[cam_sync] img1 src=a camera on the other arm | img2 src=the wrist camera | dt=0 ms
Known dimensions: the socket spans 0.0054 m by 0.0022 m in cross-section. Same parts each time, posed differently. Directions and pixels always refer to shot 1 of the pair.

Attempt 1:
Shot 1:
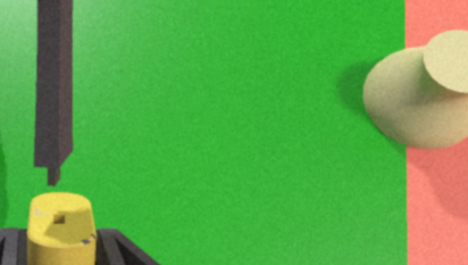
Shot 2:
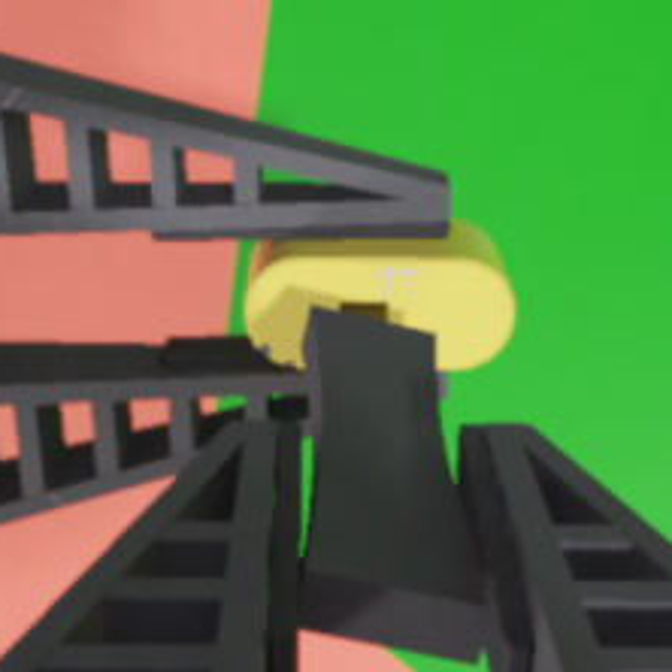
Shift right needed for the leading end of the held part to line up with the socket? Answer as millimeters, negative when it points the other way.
1.1
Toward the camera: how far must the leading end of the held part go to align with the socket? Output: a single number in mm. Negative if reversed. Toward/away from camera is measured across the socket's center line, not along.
0.1
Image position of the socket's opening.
(58, 218)

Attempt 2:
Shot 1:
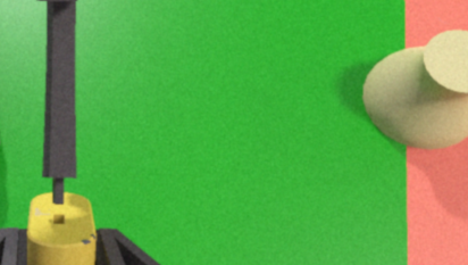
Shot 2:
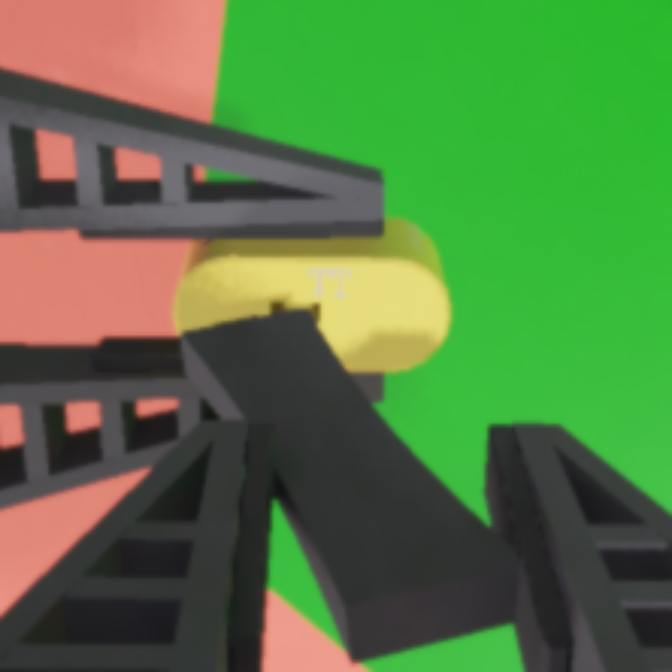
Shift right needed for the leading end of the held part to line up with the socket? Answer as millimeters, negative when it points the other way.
0.3
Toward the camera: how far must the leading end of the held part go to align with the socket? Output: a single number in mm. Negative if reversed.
-6.0
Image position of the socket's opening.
(58, 218)

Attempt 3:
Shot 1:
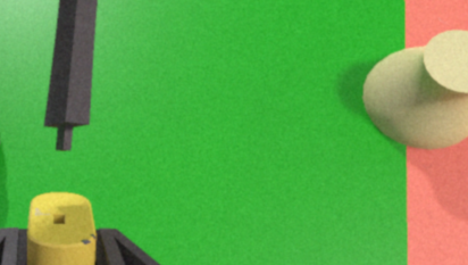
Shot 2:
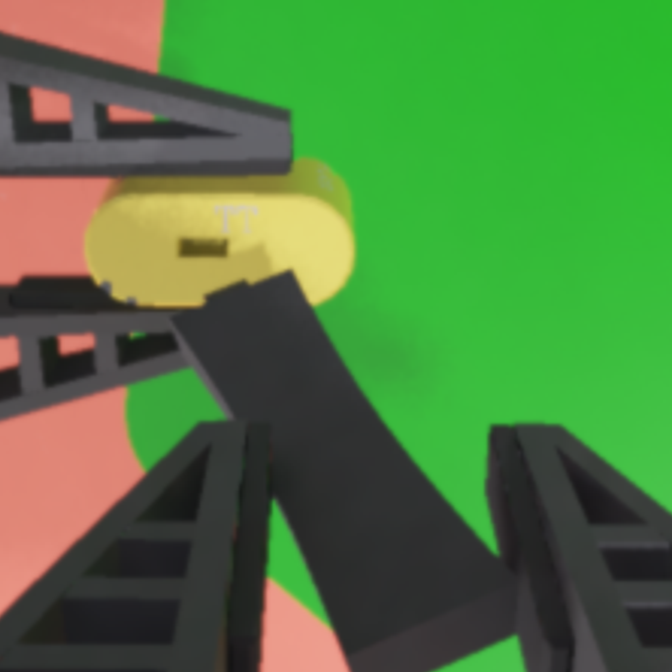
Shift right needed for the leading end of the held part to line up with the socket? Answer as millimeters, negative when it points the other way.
-0.4
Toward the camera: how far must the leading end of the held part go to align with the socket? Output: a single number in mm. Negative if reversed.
3.1
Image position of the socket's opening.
(58, 218)

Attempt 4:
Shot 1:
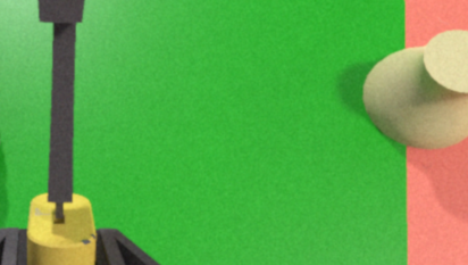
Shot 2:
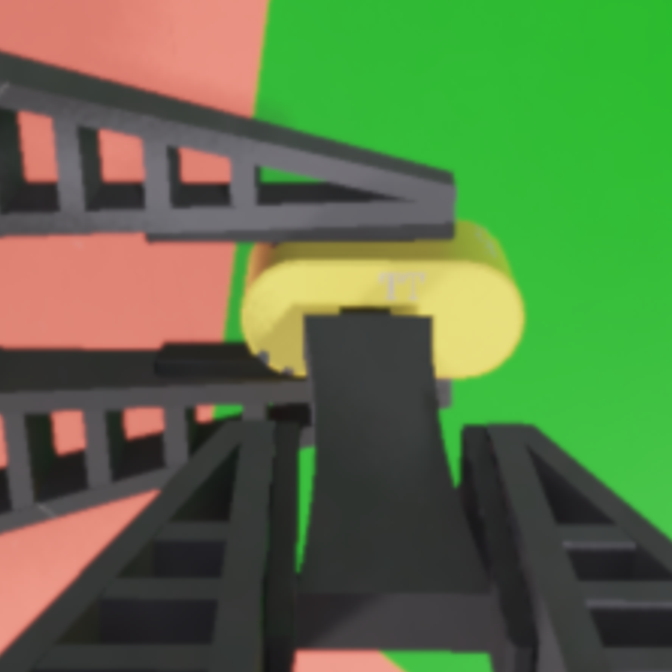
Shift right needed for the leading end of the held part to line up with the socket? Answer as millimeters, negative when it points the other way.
0.0
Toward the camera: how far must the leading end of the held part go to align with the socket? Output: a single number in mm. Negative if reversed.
0.0
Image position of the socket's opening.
(58, 218)

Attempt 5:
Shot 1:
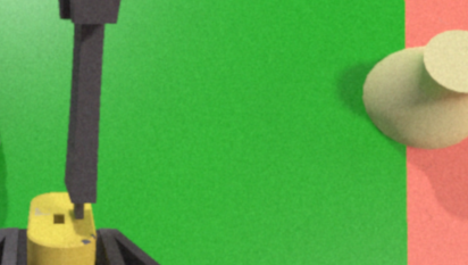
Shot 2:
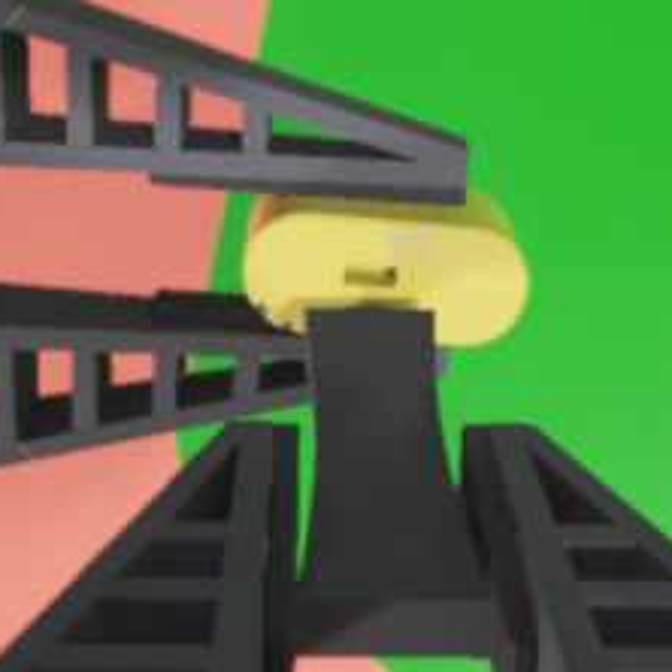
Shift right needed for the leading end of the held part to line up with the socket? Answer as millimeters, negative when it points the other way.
-3.7
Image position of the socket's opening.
(58, 218)
